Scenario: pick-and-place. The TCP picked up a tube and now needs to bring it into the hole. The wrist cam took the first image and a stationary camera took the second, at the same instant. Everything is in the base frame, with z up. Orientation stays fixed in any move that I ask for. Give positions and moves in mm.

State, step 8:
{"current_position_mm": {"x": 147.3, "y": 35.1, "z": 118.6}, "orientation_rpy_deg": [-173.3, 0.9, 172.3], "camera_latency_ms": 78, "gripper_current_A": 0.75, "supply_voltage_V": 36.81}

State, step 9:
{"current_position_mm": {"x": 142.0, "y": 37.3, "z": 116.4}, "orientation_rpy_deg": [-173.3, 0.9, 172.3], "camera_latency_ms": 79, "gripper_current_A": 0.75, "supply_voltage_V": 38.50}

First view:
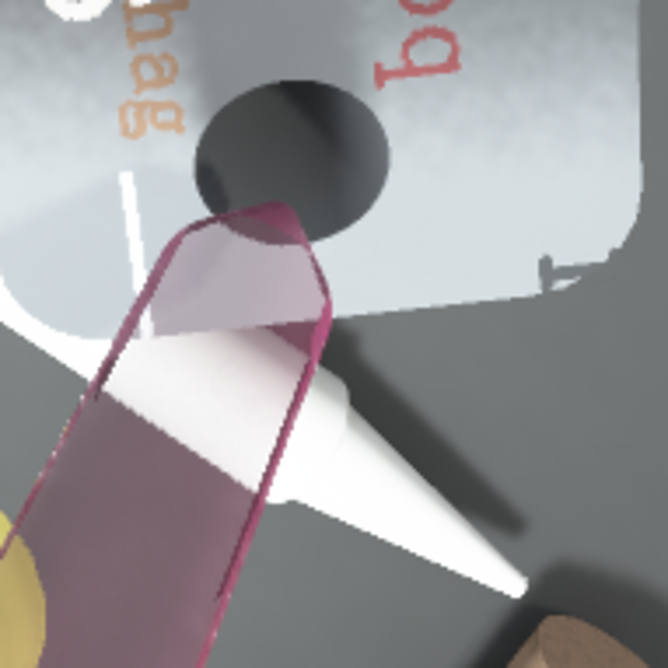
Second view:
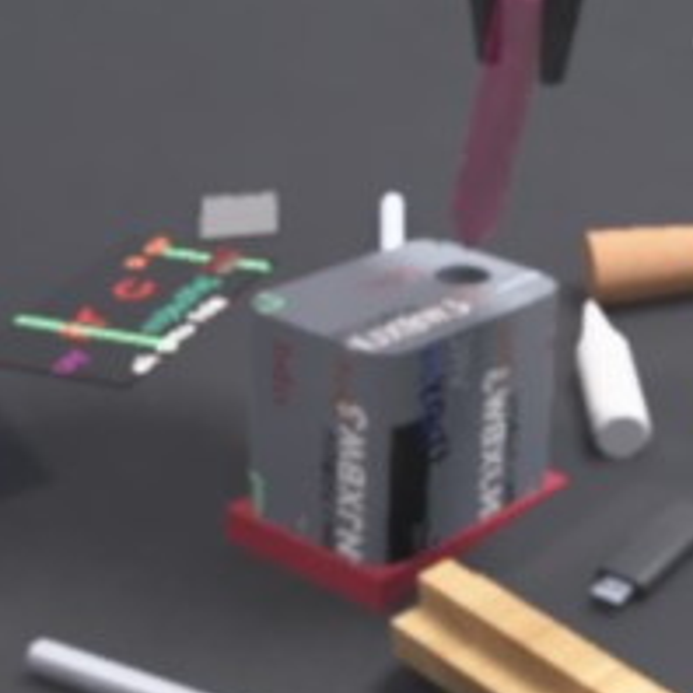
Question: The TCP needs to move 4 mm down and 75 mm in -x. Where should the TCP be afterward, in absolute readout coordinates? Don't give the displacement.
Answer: {"x": 67.0, "y": 37.3, "z": 112.4}
